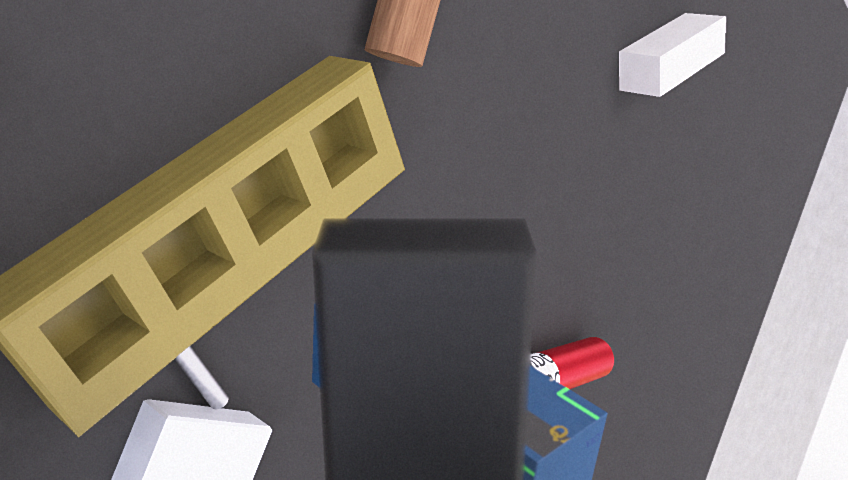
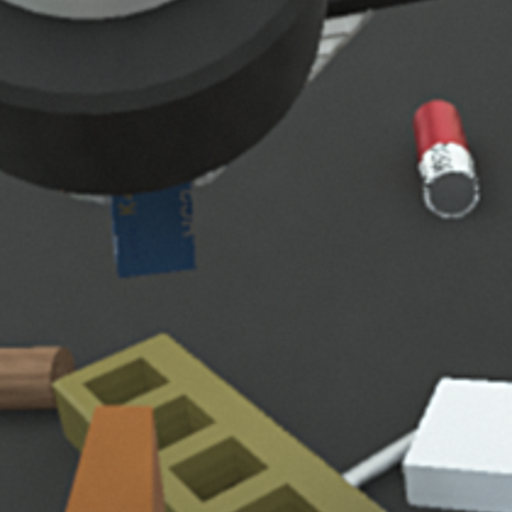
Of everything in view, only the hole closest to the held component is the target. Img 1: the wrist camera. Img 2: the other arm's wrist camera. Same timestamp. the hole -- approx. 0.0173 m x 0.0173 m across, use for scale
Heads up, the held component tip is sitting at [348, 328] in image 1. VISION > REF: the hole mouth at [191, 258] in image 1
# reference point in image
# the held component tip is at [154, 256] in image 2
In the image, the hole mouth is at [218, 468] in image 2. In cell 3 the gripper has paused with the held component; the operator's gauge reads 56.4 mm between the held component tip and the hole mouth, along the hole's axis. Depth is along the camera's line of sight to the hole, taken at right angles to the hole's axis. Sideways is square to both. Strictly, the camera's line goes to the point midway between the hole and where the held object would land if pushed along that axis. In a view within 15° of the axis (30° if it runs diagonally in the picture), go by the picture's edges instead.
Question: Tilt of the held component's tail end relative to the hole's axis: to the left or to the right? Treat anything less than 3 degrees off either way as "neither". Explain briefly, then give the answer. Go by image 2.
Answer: Leading end at [154, 256]
10 mm back along its center line: [151, 214]
If it were straight, that would be at [145, 214]
The difference has a component of 5.9 px to the right
At about 4.9 px/mm, that's 5.9 / 4.9 = 1.2 mm
Its tail end leans asin(1.2 / 10) = 7° that way, so its leading end points to the left
Answer: Right
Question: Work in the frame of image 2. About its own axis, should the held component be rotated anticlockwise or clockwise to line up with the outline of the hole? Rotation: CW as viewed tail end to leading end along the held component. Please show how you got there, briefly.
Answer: Across its leading end, its midline runs from [116, 261] to [191, 252]
Matched to the hole, that would run from [119, 267] to [187, 246]
So it's rolled about 21° clockwise
Answer: Anticlockwise
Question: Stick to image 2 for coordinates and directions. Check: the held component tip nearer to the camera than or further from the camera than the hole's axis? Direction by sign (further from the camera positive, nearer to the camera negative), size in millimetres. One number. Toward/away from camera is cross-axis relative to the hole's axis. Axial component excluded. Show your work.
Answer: Image 2: leading end at [154, 256], hole at [218, 468]
Image 1: leading end at [348, 328], hole at [191, 258]
Let g be the gap along the axis, d the offset away from image 2's camera, and s the offset to the right in image 2
s ≈ -4.4 mm
In image 2 it looks 45.1 mm out along the axis: 0.82 g + 0.58 d + 0.01 s = 45.1
In image 1 it looks -2.1 mm across the axis (down is positive): -0.66 d + 0.76 s = -2.1
Solving: g = 56.4 mm, d = -1.9 mm
Answer: -1.9
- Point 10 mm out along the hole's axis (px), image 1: [215, 271]
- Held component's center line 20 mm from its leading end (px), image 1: [428, 384]
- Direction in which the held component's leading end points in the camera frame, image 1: [-0.69, -0.37, 0.62]
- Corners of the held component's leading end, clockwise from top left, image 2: [113, 244], [187, 236], [195, 269], [118, 278]
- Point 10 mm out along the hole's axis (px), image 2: [210, 431]
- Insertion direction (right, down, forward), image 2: [0.12, 0.93, 0.35]
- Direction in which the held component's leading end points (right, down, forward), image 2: [0.00, 0.94, 0.35]
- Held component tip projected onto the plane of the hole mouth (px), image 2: [200, 477]
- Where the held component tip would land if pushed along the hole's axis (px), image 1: [181, 242]
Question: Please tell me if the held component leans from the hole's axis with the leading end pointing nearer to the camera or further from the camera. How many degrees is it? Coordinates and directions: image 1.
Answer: 3 degrees nearer
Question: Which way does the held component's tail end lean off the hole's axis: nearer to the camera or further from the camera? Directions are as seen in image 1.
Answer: Further
